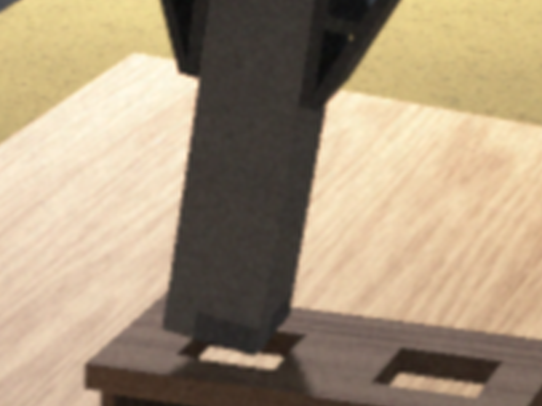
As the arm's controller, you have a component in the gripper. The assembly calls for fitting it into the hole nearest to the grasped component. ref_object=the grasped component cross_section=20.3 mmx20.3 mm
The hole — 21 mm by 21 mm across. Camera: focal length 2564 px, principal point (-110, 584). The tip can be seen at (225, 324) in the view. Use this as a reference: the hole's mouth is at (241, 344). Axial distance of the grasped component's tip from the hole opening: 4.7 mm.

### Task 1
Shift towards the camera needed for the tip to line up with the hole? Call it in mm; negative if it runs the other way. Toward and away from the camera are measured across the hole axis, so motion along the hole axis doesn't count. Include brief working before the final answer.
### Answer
Tip at (225, 324), hole at (241, 344)
Gap along the axis ≈ 4.7 mm
Pushed straight in, it lands at (225, 345)
Its miss has a component of 1.3 px towards the camera
Scale that way ≈ 1.74 px/mm
Offset = 1.3 / 1.74 = 0.7 mm
So: -0.7
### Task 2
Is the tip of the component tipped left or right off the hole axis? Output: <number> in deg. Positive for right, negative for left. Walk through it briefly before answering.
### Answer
Tip at (225, 324)
50 mm back along its center line: (262, 98)
If it were straight, that would be at (232, 84)
The difference has a component of 31.0 px right
At about 5.17 px/mm, that's 31.0 / 5.17 = 6.0 mm
Its rear end leans asin(6.0 / 50) = 7° that way, so its tip points left
So: -7
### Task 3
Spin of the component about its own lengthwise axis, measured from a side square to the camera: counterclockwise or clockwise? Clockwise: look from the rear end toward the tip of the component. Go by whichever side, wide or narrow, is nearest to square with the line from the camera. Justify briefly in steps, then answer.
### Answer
Across its tip, its midline runs from (182, 311) to (269, 337)
Square to the camera, that would run from (179, 317) to (272, 331)
So it's rolled about 17° clockwise
So: clockwise
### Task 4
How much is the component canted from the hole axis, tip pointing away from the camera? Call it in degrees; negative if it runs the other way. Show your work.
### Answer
If it were straight, the component would be seen about 70° from end-on
It's seen about 62° from end-on
Its rear end leans 70 - 62 = 8° towards the camera, so its tip points away from the camera
So: 8
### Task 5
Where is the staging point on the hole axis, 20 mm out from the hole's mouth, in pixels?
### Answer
(244, 251)
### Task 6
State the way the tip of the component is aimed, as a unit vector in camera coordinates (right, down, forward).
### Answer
[-0.07, 0.82, 0.57]
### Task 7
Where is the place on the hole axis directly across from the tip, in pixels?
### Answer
(241, 323)
